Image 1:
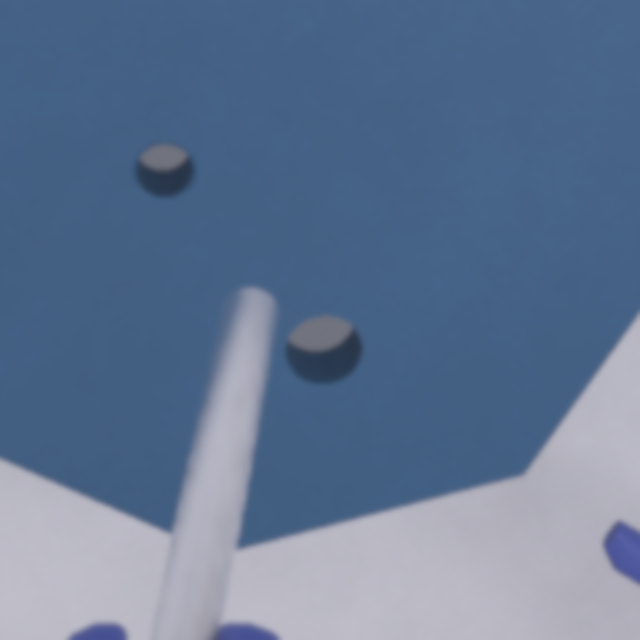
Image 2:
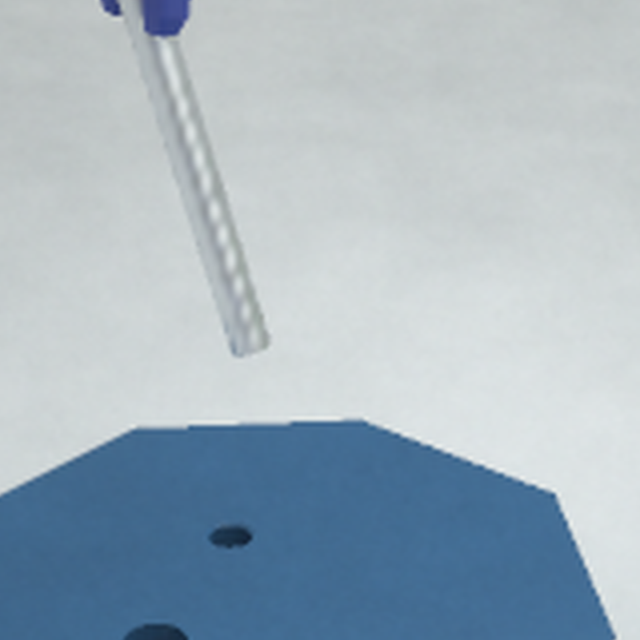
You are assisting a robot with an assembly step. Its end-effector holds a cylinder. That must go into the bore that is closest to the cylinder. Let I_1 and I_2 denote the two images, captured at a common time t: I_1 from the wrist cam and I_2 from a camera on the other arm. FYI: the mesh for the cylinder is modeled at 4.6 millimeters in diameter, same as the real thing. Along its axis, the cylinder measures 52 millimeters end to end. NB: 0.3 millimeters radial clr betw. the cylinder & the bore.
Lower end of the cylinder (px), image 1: (250, 310)
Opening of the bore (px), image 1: (164, 173)
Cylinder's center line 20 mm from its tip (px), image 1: (216, 480)
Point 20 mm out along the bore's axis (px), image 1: (170, 267)
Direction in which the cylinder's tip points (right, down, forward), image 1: [0.18, -0.64, 0.75]
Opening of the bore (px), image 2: (230, 534)
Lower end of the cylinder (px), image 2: (250, 347)
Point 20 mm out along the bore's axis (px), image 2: (226, 387)
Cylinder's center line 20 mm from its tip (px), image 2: (196, 172)
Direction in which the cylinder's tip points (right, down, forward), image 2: [0.29, 0.81, 0.50]
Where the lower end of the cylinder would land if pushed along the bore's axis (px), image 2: (254, 558)
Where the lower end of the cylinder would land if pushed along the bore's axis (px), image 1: (232, 175)
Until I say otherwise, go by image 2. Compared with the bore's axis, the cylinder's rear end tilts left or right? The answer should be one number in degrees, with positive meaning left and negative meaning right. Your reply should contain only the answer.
15.4
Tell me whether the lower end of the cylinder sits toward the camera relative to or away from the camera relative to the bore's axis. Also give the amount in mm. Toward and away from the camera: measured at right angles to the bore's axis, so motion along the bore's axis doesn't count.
5.5 mm toward
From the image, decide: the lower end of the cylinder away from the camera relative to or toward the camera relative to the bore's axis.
Toward
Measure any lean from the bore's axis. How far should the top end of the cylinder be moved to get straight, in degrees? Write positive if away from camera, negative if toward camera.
-3.1°
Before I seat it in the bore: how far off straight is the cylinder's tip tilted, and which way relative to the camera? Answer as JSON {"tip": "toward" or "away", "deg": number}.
{"tip": "toward", "deg": 3.1}
